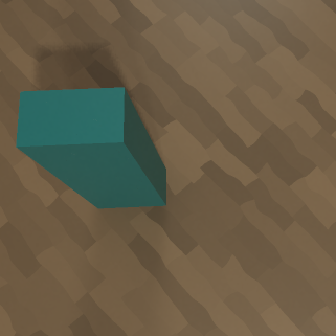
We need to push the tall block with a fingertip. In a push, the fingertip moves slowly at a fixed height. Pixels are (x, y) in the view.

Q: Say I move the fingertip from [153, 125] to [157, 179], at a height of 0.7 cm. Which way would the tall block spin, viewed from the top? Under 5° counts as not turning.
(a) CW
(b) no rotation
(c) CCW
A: a
